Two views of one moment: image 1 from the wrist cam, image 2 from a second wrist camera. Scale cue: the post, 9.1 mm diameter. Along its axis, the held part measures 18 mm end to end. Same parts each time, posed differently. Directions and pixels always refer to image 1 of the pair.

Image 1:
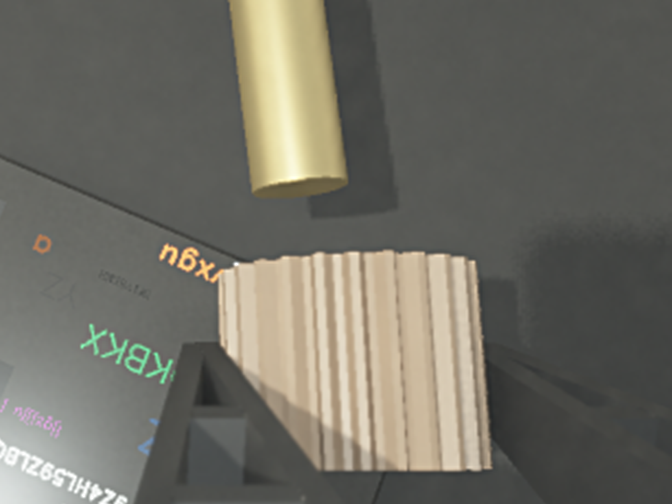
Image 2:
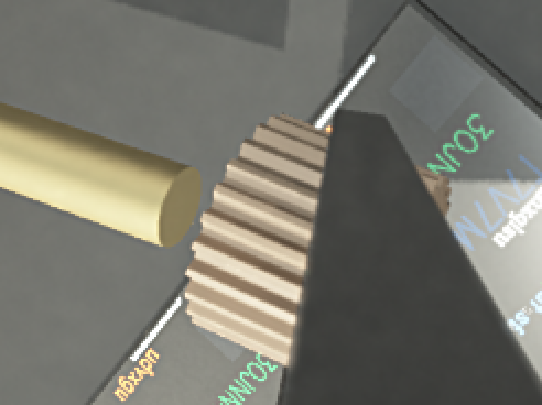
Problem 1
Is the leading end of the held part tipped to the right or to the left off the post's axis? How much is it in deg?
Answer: 4 degrees right
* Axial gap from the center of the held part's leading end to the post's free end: 9 mm

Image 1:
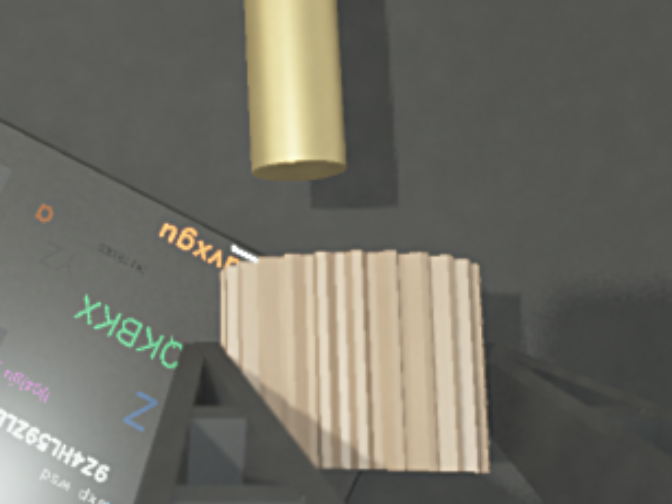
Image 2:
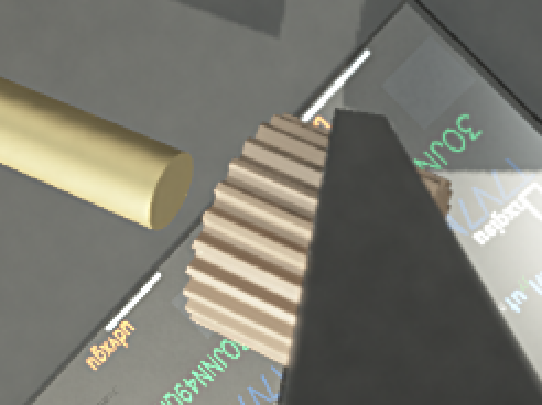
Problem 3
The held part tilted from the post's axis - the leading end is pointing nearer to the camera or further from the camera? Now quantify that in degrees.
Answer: 0 degrees
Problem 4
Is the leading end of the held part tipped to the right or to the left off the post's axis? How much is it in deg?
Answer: 1 degree right
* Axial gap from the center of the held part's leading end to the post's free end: 11 mm
